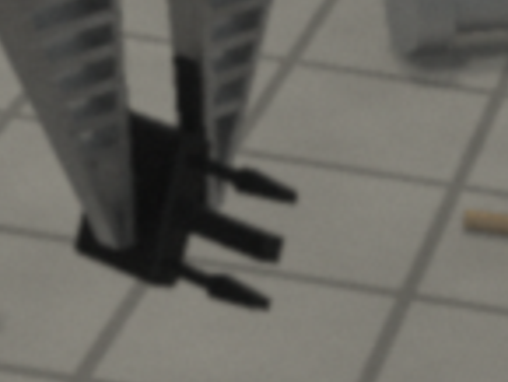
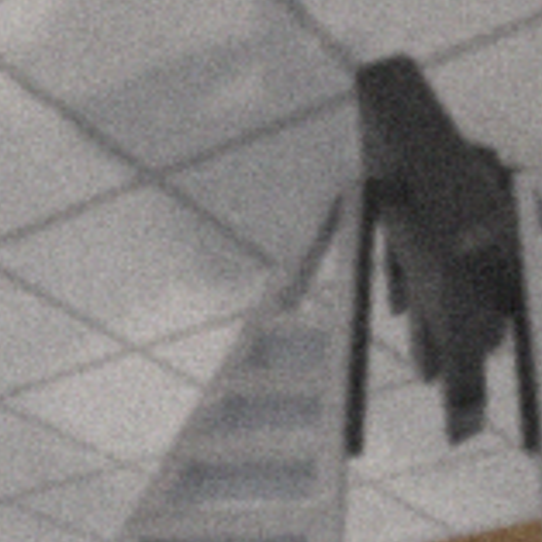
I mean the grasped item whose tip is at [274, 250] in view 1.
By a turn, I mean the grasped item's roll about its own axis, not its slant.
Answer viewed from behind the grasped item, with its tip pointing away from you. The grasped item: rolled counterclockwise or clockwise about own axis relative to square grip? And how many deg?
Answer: counterclockwise, 24°
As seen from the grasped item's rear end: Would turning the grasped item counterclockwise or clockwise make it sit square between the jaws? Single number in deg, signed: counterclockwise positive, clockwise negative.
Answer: -24
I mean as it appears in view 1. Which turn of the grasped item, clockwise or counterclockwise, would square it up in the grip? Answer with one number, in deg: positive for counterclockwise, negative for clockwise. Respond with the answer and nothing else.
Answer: 24
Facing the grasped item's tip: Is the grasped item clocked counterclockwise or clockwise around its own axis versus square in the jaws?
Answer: clockwise
